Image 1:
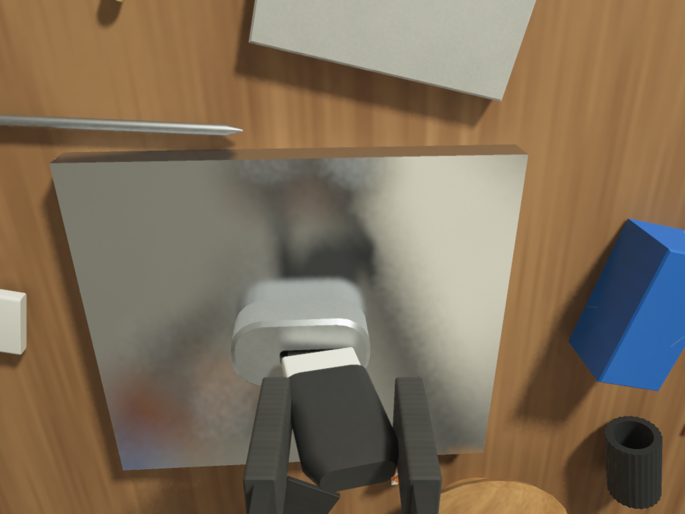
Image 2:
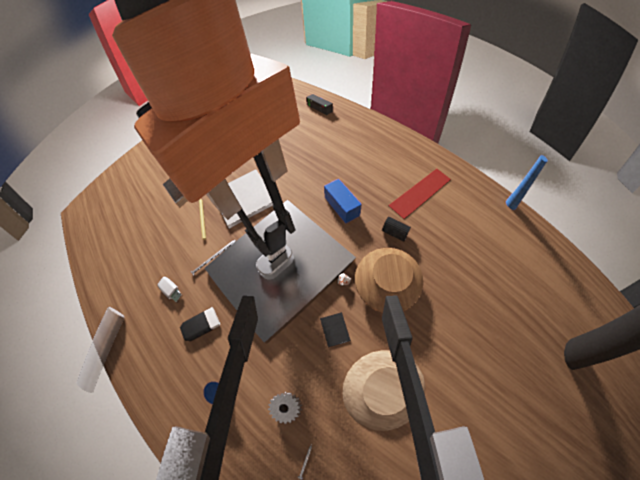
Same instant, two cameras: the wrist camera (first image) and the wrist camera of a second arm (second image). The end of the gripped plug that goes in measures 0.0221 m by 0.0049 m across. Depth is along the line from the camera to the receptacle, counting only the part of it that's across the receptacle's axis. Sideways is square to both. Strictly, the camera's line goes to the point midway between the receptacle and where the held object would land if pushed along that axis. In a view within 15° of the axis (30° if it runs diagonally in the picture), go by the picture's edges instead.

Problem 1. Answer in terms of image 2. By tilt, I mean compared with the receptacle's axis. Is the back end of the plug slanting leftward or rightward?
It slants rightward.
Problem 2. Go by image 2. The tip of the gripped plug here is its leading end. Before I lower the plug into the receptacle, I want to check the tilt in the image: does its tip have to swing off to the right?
Yes
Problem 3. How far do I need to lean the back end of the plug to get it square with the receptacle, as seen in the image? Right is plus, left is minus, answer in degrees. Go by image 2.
-10°
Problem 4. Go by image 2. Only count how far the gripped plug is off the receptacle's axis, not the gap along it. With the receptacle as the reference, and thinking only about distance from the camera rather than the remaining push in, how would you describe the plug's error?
Further from the camera than the target
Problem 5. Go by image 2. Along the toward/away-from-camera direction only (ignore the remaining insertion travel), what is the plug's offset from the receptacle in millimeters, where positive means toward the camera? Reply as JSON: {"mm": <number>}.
{"mm": -1.0}
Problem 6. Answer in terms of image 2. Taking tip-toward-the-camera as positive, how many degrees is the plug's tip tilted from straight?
4 degrees
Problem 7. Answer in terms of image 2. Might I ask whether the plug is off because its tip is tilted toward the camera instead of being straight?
Yes
